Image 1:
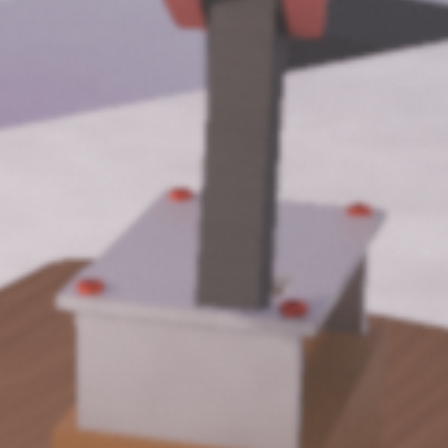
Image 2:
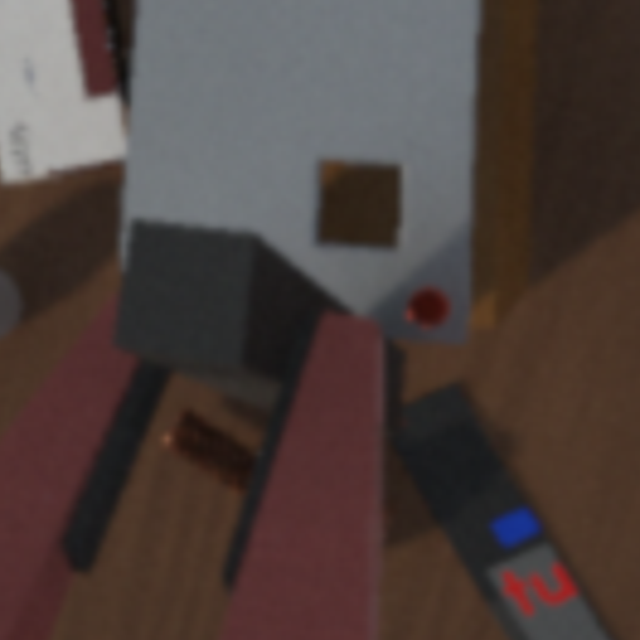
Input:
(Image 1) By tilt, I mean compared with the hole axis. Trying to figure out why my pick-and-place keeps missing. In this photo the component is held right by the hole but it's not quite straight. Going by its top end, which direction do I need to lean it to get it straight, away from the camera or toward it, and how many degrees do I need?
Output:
Toward the camera, 16°
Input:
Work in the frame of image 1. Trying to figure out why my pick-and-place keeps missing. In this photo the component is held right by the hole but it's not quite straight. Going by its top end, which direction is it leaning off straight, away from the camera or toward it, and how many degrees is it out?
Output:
Away from the camera, 16°
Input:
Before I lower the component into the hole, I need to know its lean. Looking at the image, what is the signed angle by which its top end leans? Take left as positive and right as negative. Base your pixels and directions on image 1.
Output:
-2°
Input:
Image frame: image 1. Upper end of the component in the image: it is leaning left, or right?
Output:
right
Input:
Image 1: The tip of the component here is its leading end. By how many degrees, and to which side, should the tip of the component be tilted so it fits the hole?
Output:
2° to the right
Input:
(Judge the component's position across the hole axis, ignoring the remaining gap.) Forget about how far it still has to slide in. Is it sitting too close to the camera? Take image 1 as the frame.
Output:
Yes
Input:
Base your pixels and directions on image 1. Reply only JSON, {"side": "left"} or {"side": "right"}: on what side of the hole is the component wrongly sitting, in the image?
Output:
{"side": "left"}
